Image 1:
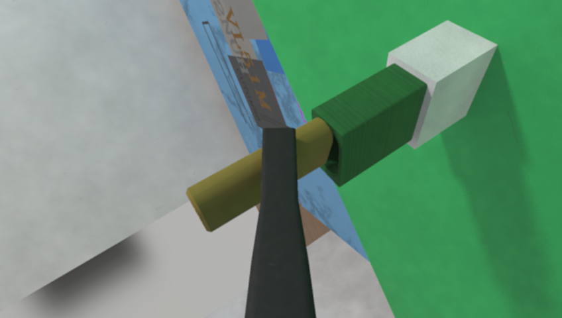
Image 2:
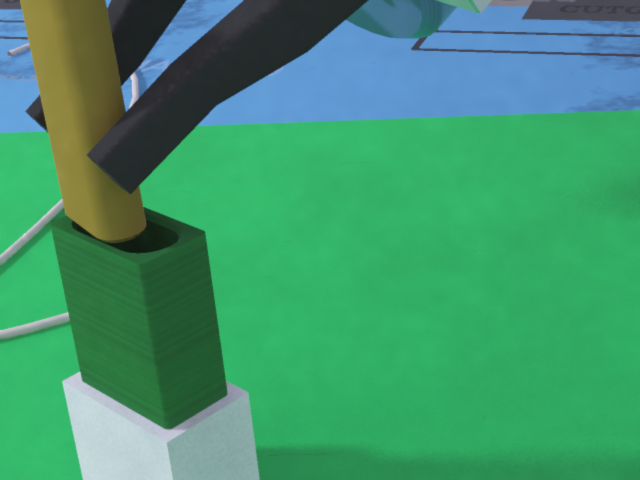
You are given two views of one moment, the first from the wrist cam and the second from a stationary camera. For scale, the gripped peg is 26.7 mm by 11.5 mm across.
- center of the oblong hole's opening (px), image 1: (326, 150)
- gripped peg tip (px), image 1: (322, 140)
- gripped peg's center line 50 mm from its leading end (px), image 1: (208, 206)
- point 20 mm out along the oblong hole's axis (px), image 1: (285, 175)
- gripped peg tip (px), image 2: (106, 223)
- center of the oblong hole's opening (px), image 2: (126, 227)
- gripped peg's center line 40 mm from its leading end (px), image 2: (71, 47)
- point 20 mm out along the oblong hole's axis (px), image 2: (111, 143)
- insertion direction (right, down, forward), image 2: [0.08, 0.89, 0.45]
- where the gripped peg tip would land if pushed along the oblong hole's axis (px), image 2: (106, 225)
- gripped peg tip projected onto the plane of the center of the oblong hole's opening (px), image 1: (323, 140)

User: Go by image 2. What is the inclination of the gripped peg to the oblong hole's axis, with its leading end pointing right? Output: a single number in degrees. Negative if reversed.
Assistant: 1

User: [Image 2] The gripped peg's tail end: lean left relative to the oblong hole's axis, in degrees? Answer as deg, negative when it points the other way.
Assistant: 1

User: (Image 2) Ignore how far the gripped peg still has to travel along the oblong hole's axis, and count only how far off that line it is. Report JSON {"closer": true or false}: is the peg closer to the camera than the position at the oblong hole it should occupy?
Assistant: {"closer": false}

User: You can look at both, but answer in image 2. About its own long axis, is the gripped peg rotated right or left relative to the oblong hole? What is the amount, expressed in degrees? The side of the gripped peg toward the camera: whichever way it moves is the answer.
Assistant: left, 12°

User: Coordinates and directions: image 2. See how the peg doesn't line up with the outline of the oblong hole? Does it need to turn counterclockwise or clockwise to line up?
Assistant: counterclockwise

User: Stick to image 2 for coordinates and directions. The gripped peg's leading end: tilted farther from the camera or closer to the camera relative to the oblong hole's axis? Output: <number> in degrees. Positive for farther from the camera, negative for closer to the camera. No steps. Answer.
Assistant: -1

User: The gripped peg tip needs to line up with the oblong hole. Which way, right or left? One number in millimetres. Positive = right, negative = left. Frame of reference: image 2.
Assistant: 4.1

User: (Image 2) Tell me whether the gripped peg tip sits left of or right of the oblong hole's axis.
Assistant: left
